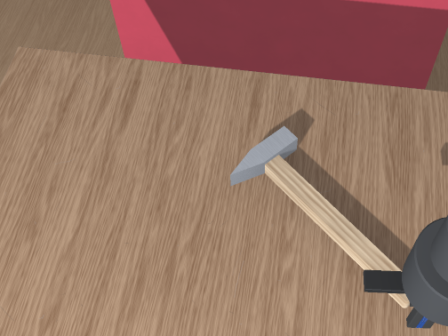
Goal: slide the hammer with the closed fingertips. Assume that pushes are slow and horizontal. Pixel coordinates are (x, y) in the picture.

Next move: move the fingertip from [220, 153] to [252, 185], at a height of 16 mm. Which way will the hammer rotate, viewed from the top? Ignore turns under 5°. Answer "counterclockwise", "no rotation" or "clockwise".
counterclockwise
